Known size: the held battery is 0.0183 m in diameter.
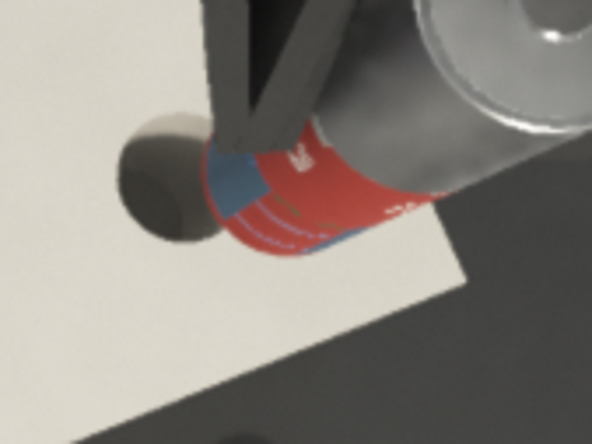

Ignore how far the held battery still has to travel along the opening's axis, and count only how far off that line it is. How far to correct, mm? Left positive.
-1.1 mm

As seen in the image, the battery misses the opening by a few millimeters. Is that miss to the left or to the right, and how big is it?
To the left, 1.1 mm

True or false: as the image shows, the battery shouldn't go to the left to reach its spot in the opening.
True

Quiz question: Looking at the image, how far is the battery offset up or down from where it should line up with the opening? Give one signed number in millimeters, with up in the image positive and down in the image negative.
-9.9 mm

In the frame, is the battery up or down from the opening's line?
It's down from the line in the frame.

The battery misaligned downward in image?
Yes
